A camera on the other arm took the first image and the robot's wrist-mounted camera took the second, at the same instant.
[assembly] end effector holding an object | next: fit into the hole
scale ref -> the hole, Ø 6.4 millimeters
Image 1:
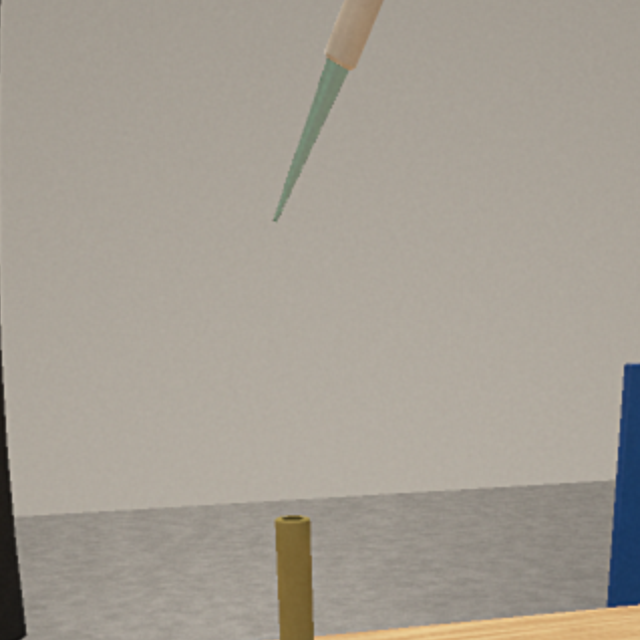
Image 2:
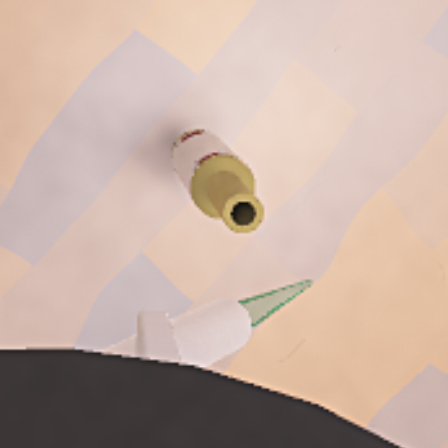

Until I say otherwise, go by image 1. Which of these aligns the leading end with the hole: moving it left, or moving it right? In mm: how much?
Right, 1.9 mm
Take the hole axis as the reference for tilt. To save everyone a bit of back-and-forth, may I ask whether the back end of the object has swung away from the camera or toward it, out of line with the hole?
Toward
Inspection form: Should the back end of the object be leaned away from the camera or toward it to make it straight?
The back end should be leaned 15° away from the camera.
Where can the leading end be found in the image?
(274, 220)
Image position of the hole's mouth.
(292, 518)
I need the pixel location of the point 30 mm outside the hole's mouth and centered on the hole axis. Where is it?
(288, 414)
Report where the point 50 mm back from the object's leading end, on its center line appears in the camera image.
(354, 23)
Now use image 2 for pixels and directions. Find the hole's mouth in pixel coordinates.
(243, 213)
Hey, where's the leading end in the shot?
(310, 282)
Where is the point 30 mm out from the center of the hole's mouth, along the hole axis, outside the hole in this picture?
(260, 235)
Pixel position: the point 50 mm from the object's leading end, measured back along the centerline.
(205, 335)
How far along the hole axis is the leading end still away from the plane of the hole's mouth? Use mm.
80.8 mm
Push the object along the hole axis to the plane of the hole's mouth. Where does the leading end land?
(250, 210)
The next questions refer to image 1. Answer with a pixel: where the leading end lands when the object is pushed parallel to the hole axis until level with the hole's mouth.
(286, 518)
